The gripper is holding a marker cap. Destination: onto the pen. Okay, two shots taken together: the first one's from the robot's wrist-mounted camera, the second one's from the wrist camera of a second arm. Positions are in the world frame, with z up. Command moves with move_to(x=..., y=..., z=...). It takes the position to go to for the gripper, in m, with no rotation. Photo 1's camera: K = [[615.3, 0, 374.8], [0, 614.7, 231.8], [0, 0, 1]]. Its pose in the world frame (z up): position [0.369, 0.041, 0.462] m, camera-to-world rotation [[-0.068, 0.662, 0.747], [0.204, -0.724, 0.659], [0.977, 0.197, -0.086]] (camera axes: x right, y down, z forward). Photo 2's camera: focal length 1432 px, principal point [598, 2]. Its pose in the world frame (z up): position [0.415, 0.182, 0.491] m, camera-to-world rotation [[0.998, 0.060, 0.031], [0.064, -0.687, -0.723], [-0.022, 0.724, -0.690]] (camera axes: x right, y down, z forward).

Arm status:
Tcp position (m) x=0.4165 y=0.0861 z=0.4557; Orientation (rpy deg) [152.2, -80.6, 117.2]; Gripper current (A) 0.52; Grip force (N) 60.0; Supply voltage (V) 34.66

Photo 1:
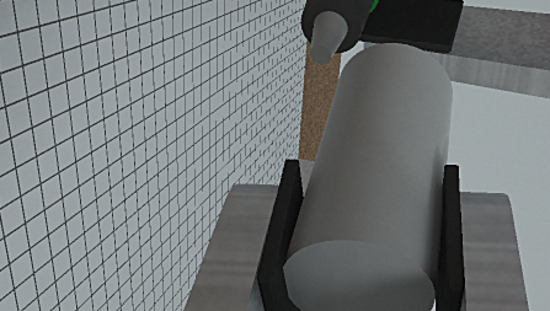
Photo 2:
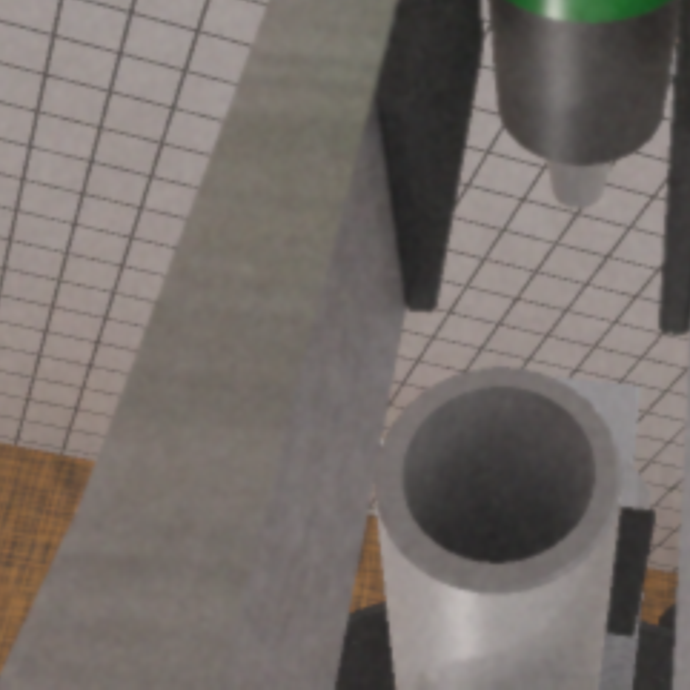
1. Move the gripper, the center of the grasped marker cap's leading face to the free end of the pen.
move_to(x=0.4200, y=0.0967, z=0.4434)
